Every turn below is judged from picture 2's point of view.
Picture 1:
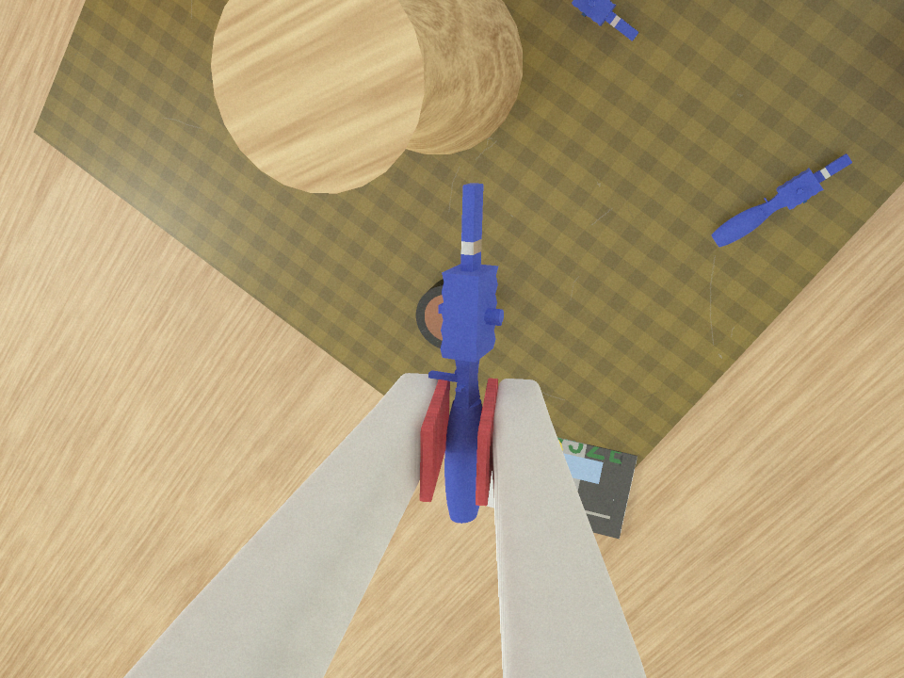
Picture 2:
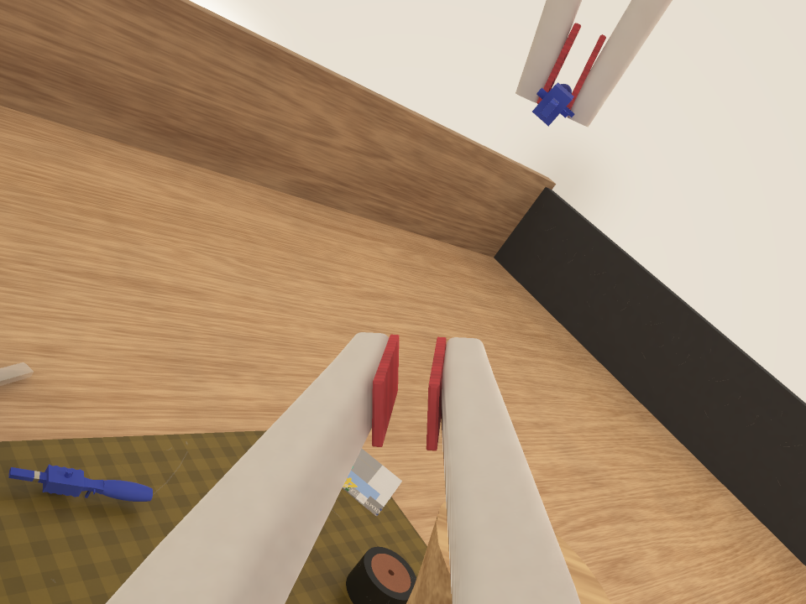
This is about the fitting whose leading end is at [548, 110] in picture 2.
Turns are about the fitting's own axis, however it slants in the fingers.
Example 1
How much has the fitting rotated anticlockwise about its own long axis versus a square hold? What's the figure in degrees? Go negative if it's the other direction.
-16

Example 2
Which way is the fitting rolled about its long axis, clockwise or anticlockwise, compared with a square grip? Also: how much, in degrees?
16 deg clockwise
